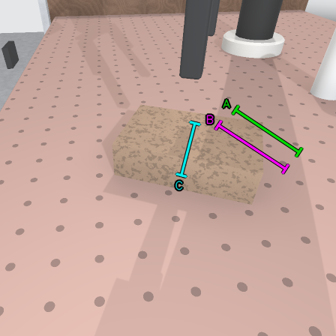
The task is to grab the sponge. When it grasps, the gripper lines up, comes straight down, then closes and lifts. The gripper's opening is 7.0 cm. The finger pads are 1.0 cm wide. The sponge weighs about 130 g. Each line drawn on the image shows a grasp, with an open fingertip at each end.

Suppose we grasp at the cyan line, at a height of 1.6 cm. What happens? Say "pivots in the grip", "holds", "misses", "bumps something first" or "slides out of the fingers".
holds
